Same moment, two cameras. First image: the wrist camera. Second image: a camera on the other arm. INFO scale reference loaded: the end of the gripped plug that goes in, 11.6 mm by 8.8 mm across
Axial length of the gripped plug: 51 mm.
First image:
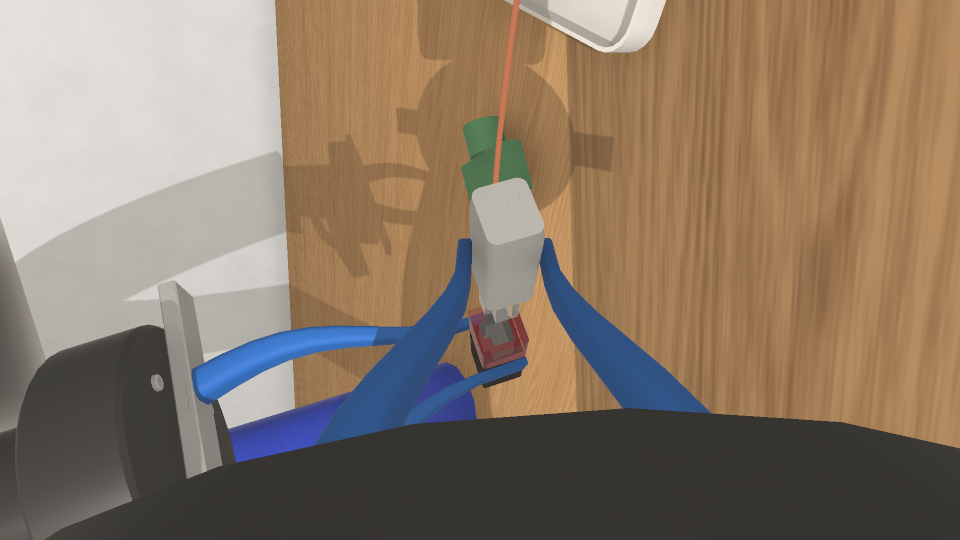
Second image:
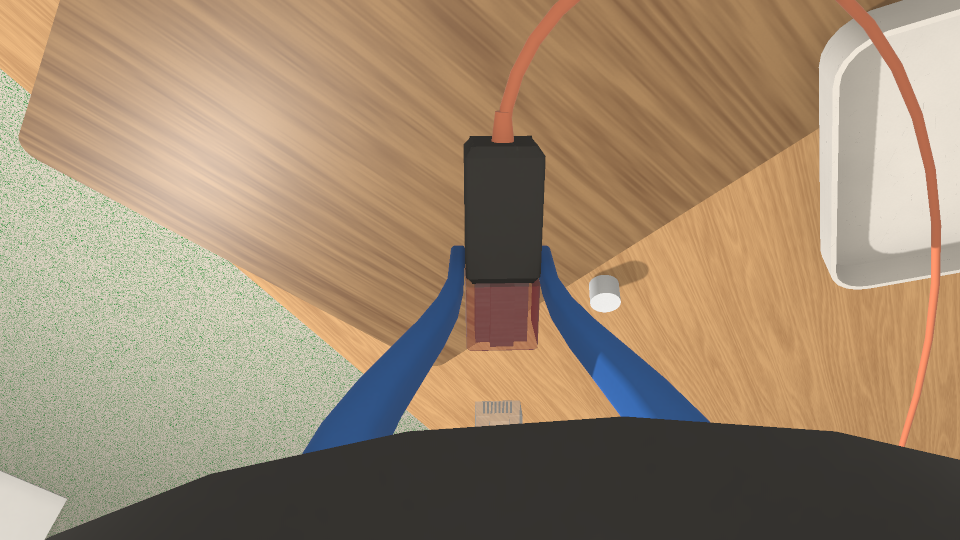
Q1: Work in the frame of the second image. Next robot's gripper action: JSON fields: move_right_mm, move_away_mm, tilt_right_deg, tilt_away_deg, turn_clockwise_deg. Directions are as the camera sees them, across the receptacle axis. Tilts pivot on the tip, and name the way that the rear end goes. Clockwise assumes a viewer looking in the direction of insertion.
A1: {"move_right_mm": 0.2, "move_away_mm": 0.0, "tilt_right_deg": 0, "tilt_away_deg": 0, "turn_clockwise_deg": 0}
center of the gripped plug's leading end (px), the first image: [500, 301]
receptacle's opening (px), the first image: [498, 325]
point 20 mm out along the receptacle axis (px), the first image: [499, 302]
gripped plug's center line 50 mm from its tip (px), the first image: [507, 213]
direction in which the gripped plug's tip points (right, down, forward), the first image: [0.00, 0.42, 0.91]
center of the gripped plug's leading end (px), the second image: [498, 408]
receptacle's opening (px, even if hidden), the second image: [500, 334]
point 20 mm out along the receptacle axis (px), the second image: [499, 404]
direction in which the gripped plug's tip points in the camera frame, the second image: [0.00, -0.92, -0.39]
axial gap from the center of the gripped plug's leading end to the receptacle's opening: 21.2 mm
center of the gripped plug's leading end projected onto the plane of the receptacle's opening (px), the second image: [499, 334]
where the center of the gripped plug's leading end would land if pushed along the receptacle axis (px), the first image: [498, 326]
